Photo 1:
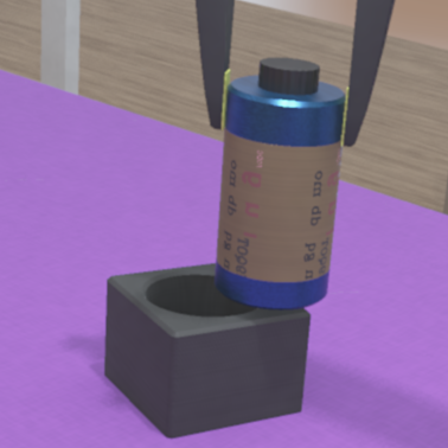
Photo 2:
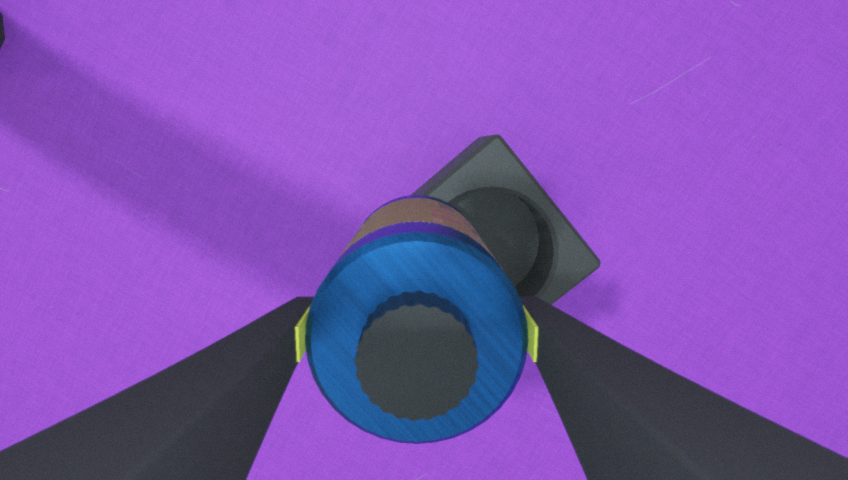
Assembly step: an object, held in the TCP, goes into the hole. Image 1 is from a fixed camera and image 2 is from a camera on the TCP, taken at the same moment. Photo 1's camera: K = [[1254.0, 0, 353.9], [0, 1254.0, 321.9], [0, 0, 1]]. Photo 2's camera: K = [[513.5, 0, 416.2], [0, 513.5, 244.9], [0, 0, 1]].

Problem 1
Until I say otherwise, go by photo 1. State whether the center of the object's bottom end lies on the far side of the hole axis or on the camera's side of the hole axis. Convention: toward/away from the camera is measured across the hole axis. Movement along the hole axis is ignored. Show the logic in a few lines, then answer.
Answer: Photo 1: leading end at [271, 289], hole at [204, 292]
Photo 2: leading end at [416, 258], hole at [490, 255]
Let g be the gap along the axis, d the offset away from photo 1's camera, and s the offset to the right in photo 1
s ≈ 35.0 mm
In photo 1 it looks 3.8 mm out along the axis: 0.93 g + 0.37 d - 0.01 s = 3.8
In photo 2 it looks -17.9 mm out along the axis: 0.25 g + 0.88 d - 0.4 s = -17.9
Solving: g = 7.0 mm, d = -6.4 mm
Final answer: Camera's side
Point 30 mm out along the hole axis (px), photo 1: [207, 239]
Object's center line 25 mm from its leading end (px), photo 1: [274, 245]
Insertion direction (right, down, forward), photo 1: [-0.10, 0.92, 0.39]
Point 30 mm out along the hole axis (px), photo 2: [499, 270]
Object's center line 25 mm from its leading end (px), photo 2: [416, 270]
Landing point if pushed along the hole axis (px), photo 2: [416, 255]
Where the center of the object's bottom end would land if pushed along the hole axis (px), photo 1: [270, 301]
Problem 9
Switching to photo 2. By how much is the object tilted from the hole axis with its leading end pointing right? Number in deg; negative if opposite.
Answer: 0
